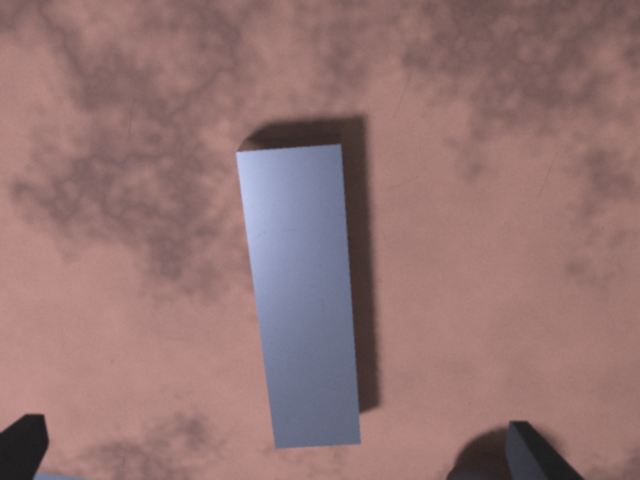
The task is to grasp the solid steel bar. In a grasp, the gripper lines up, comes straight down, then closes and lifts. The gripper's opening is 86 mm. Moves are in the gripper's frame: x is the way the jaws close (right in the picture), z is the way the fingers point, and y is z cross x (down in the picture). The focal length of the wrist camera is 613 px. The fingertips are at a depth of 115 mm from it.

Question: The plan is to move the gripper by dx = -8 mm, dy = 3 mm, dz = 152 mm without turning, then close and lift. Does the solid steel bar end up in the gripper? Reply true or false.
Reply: false
